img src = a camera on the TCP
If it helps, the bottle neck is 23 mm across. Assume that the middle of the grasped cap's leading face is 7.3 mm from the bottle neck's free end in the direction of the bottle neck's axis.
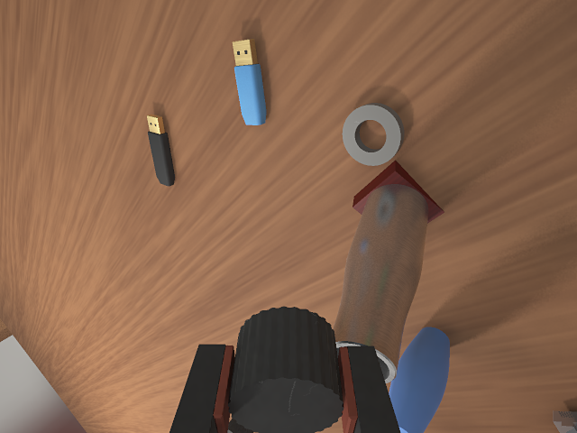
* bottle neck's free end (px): (359, 364)
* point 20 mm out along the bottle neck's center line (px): (344, 429)
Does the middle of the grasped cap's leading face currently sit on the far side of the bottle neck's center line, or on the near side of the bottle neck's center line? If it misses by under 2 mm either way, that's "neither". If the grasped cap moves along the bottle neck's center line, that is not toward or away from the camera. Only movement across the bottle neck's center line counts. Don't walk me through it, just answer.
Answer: near side
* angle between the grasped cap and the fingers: 0 degrees
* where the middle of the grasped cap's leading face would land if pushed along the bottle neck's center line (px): (295, 319)
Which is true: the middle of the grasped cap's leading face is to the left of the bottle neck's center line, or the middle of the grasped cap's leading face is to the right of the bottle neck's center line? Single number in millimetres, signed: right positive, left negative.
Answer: -23.4
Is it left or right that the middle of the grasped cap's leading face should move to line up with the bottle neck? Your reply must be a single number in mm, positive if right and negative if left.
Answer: 23.4
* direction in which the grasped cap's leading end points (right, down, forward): [0.01, -0.56, 0.83]
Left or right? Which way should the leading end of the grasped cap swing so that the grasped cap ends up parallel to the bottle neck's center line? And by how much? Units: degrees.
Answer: 20 degrees right
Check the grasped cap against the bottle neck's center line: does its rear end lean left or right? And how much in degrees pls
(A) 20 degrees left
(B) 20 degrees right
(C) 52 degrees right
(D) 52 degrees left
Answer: B
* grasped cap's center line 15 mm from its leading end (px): (286, 387)
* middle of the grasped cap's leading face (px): (286, 339)
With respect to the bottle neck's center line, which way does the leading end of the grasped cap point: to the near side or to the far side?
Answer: far side
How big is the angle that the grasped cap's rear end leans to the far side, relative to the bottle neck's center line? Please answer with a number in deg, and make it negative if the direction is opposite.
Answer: -8
